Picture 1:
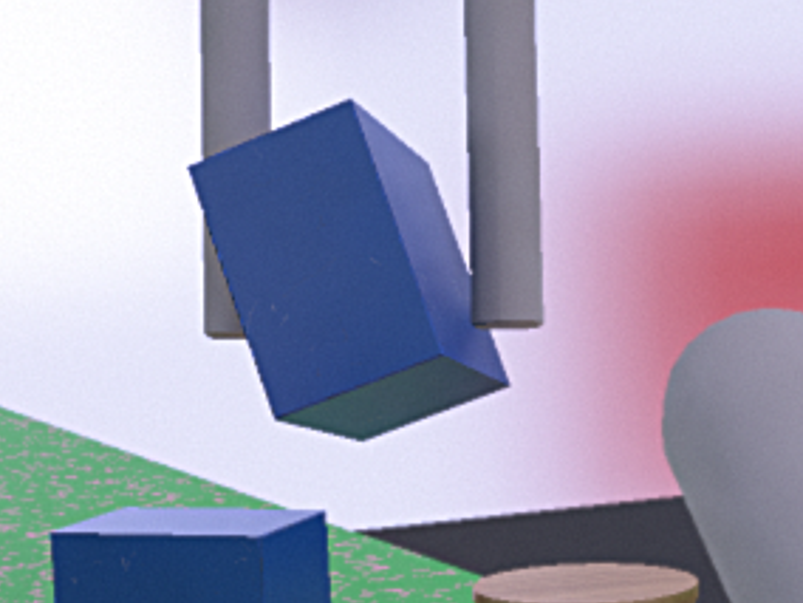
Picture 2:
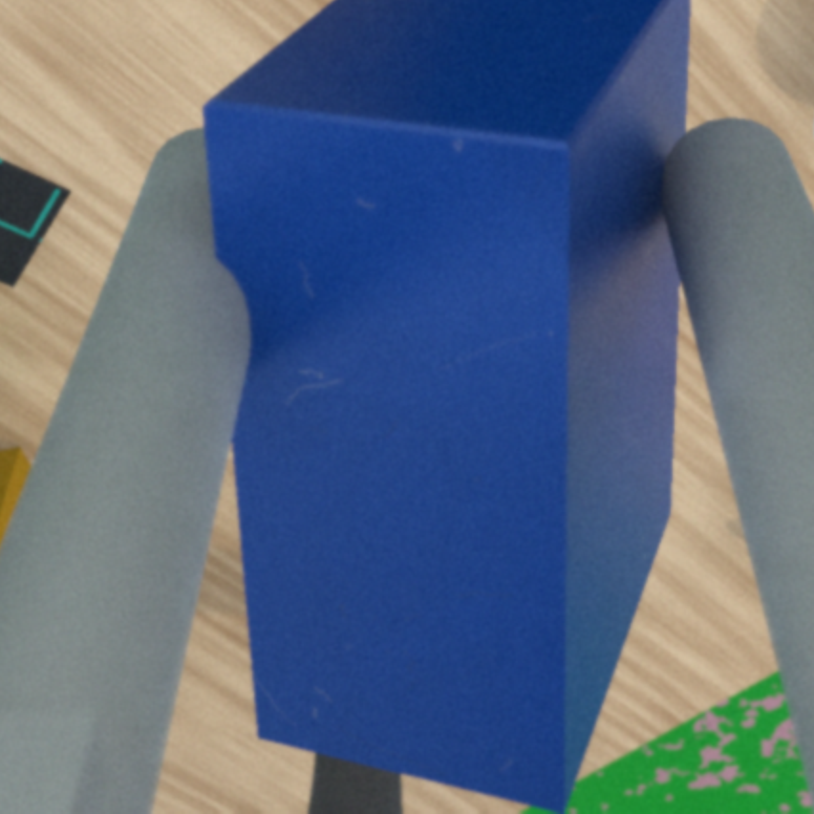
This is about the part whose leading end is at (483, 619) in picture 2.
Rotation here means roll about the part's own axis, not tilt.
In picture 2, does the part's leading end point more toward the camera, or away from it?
Away

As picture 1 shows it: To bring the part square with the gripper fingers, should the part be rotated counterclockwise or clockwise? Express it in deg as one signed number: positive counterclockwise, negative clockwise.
-19

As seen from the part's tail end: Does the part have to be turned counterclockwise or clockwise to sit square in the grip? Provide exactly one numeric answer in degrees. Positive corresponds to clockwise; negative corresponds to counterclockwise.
-19
